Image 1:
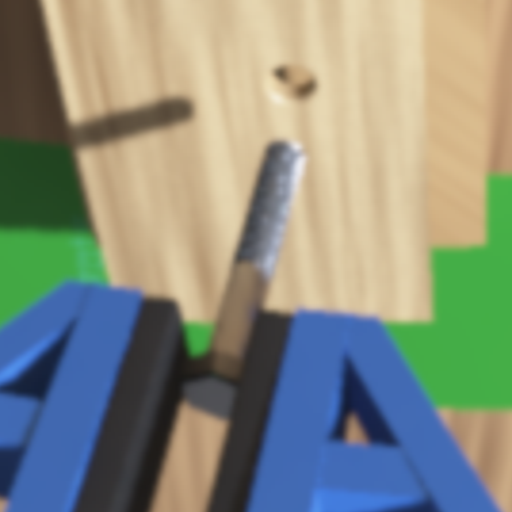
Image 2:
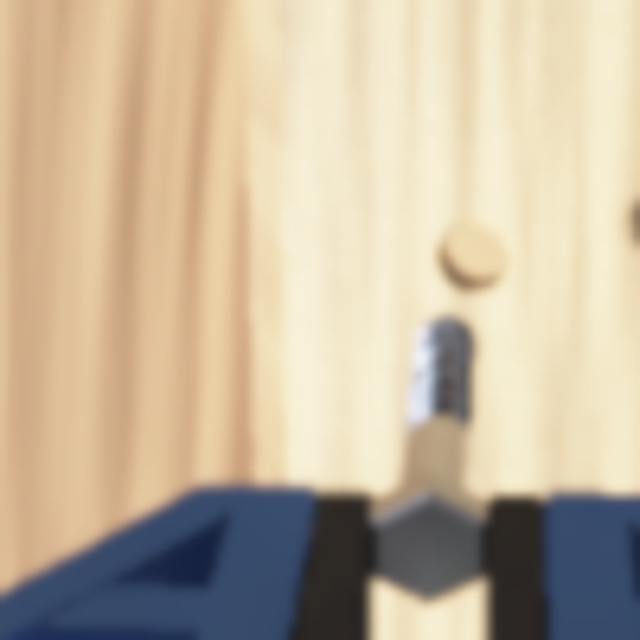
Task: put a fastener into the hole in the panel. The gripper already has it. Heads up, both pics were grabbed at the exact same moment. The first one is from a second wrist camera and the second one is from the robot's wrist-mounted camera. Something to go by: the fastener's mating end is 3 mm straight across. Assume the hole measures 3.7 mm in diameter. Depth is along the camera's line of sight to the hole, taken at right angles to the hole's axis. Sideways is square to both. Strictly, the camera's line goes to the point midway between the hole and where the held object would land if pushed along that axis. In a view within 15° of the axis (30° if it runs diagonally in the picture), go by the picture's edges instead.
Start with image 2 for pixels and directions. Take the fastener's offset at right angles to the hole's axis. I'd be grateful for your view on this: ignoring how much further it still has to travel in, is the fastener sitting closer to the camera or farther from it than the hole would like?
farther

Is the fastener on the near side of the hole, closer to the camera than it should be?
No

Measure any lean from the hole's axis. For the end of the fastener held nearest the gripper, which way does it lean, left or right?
right

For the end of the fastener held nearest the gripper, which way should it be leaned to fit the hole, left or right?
left

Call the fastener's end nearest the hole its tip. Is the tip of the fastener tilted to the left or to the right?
The tip is tilted to the left.
